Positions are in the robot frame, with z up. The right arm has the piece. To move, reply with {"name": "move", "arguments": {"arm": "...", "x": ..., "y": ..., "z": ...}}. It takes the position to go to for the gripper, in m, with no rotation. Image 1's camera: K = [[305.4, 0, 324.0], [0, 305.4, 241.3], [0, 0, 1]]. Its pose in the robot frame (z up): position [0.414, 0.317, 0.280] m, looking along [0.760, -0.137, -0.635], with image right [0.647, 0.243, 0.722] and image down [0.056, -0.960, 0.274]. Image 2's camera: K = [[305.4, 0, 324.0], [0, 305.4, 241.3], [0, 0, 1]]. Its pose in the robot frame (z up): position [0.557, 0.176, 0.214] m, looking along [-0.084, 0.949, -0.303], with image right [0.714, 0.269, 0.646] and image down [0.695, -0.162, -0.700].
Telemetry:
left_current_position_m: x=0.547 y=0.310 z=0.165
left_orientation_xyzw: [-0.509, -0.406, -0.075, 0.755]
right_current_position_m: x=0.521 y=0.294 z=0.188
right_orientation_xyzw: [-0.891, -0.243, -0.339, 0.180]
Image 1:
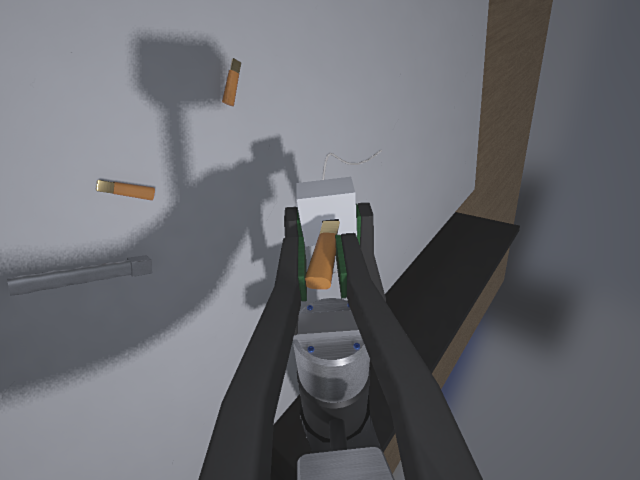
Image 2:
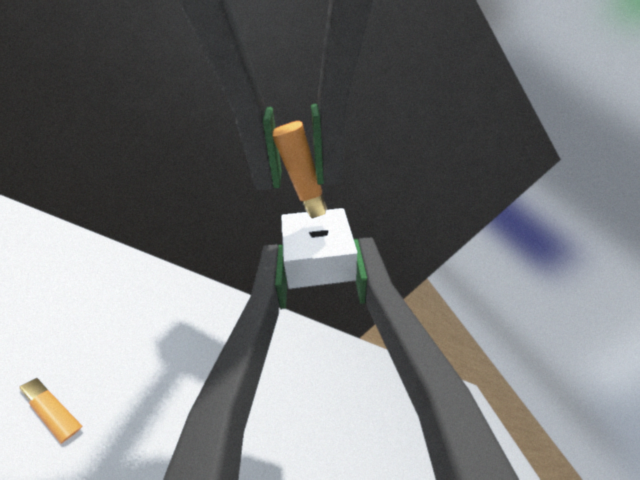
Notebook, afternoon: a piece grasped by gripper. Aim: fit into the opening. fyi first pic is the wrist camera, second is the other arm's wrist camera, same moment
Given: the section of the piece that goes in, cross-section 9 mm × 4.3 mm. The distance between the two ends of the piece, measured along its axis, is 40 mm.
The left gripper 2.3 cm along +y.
{"name": "move", "arguments": {"arm": "left", "x": 0.547, "y": 0.333, "z": 0.165}}
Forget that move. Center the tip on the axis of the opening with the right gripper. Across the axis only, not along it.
{"name": "move", "arguments": {"arm": "right", "x": 0.524, "y": 0.290, "z": 0.187}}
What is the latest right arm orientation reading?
[-0.891, -0.243, -0.339, 0.180]
